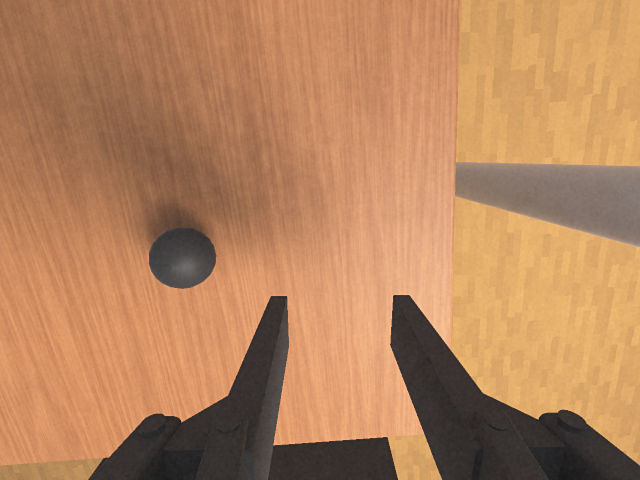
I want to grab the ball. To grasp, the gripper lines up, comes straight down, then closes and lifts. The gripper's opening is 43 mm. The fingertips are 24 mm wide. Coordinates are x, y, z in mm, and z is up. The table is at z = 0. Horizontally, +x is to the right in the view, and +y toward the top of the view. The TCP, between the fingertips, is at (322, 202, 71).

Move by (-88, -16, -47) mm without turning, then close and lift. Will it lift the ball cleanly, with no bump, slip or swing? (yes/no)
no
